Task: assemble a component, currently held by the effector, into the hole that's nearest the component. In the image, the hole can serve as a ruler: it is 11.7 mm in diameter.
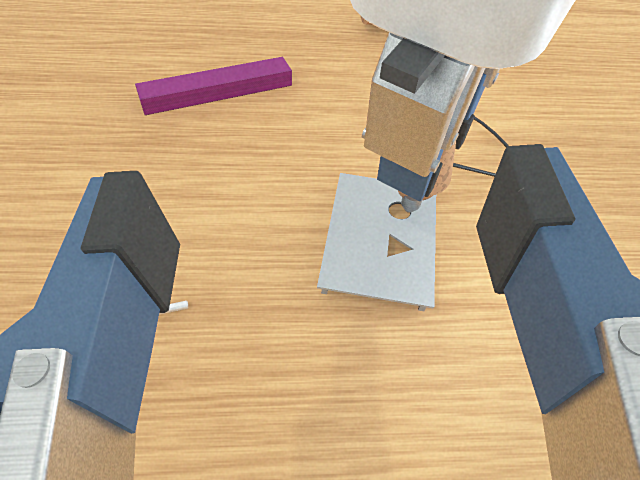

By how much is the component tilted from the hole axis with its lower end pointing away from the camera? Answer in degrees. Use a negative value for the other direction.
+7

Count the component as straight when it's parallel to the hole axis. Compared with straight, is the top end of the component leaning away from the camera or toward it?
Toward
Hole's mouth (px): (399, 210)
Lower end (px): (408, 209)
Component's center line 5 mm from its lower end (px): (410, 203)
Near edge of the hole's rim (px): (397, 218)
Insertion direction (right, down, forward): [-0.05, 0.60, 0.80]
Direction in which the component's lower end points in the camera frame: [-0.01, 0.50, 0.87]
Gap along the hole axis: 2.3 mm
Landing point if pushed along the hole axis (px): (408, 211)
